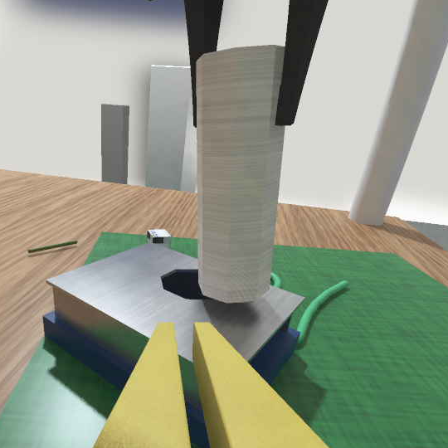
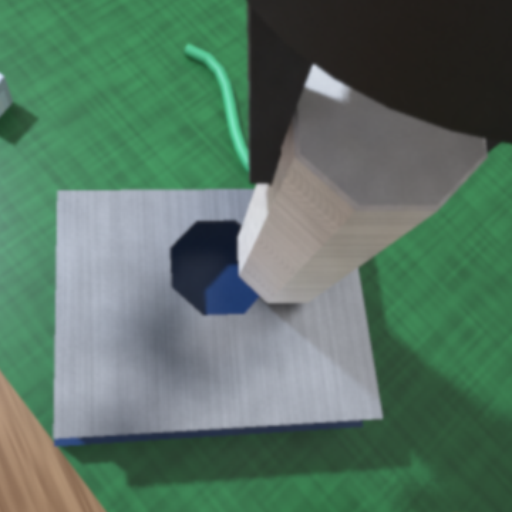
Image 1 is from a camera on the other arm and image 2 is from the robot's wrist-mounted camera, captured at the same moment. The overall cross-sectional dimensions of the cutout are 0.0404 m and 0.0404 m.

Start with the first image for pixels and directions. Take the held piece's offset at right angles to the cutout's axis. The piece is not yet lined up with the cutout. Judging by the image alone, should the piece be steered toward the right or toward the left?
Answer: Toward the left

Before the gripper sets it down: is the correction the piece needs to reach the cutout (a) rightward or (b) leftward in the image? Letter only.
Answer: b

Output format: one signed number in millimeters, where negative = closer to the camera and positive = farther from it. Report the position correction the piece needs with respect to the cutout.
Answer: 10.6

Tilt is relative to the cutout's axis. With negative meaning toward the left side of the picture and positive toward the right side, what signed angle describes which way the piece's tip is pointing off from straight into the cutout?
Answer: +7°
